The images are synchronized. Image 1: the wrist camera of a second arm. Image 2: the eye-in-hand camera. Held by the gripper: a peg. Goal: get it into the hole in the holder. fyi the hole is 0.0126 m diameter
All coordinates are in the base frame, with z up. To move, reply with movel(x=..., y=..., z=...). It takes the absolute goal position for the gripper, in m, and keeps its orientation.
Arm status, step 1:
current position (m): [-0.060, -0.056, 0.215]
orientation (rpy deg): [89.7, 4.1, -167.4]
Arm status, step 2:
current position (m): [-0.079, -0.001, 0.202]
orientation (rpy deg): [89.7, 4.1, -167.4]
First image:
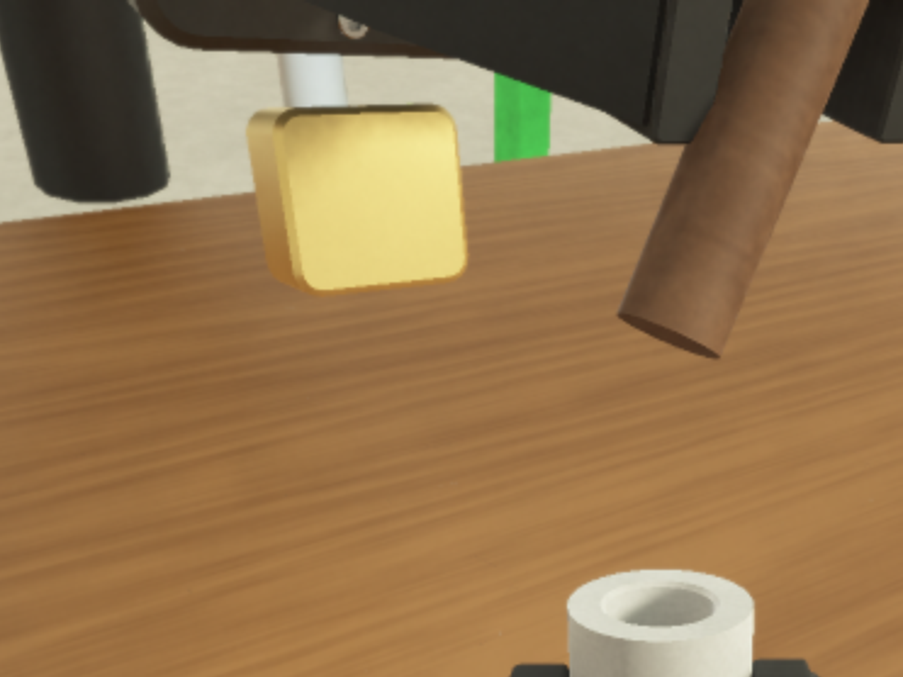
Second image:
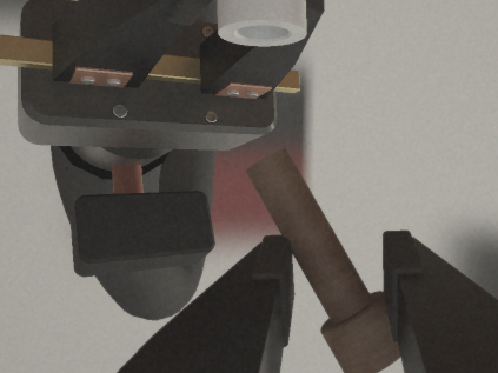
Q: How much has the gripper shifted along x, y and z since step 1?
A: [-0.019, 0.055, -0.013]
